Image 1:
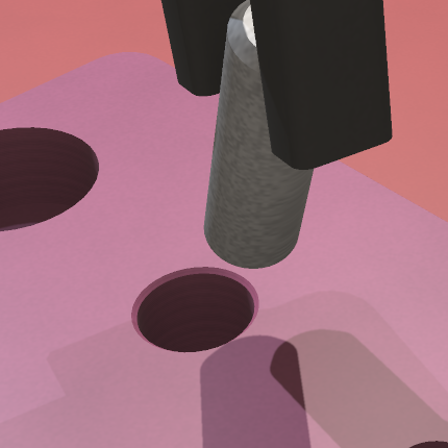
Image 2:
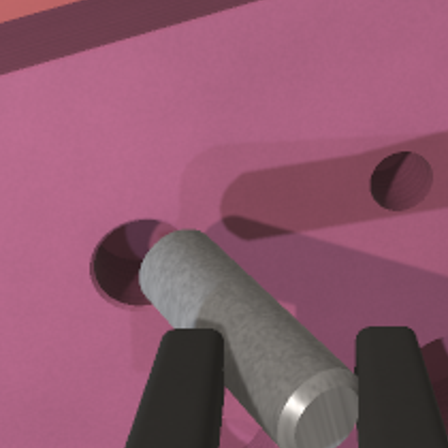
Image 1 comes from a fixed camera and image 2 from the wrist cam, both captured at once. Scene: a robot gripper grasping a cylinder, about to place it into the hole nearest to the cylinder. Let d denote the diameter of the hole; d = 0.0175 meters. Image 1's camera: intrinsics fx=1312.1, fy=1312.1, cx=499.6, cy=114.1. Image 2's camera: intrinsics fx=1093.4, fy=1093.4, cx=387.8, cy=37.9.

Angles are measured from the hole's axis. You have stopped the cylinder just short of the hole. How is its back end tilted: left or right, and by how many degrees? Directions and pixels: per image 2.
Right, 21°

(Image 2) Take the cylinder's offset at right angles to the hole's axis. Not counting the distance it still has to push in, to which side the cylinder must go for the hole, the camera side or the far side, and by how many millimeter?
To the far side, 7.7 mm.

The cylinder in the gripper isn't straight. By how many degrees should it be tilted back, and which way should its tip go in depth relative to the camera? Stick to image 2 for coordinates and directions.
3°, tip away from the camera

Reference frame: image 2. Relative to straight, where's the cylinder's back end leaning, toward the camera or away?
It's leaning away from the camera.

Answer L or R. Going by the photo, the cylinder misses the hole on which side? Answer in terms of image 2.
R

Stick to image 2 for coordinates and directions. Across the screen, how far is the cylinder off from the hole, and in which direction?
5.0 mm to the right
